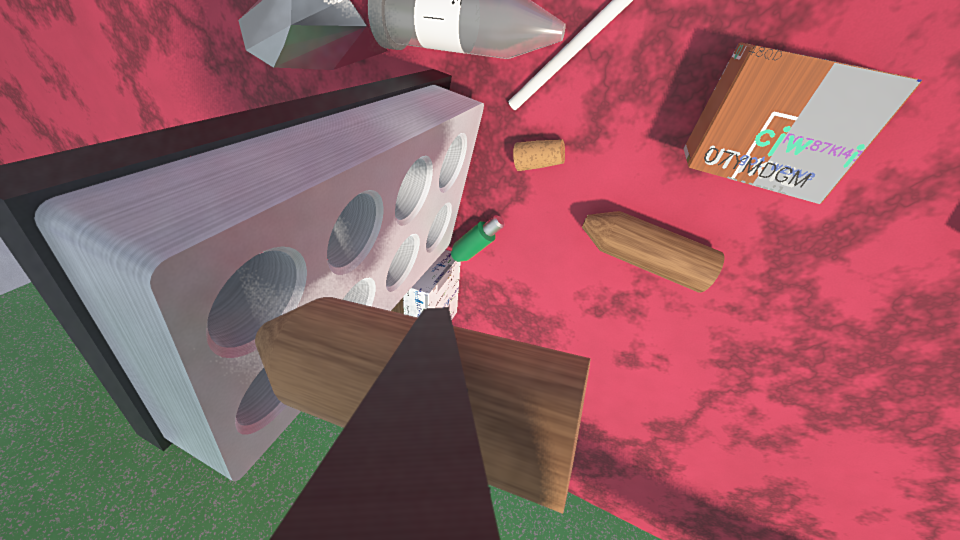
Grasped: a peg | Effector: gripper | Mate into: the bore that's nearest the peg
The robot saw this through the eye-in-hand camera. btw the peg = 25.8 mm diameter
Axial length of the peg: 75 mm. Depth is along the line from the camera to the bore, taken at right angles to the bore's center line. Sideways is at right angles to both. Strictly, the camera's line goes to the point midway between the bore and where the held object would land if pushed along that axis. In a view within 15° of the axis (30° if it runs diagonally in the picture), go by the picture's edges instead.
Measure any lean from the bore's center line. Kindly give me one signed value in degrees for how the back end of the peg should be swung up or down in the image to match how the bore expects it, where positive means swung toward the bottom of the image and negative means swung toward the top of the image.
+8.5°
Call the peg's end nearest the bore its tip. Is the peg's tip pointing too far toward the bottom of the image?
Yes
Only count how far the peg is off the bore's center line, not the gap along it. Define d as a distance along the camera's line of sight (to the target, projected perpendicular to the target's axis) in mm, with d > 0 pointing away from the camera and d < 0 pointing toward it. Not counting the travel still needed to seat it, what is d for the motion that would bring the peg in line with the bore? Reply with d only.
4.1
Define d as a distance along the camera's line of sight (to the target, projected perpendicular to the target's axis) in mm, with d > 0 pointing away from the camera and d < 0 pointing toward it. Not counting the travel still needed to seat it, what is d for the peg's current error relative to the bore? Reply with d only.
-4.1
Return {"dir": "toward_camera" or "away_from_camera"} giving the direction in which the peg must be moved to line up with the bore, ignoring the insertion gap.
{"dir": "away_from_camera"}
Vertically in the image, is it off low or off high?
Low
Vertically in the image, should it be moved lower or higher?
Higher
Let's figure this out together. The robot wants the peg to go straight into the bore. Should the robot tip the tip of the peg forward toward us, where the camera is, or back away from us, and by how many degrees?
Forward toward us, 16.4 degrees.
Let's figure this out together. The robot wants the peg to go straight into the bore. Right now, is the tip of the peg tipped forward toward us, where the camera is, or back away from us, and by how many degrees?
Back away from us, 16.4 degrees.
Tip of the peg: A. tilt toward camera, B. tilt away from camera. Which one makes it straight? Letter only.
A
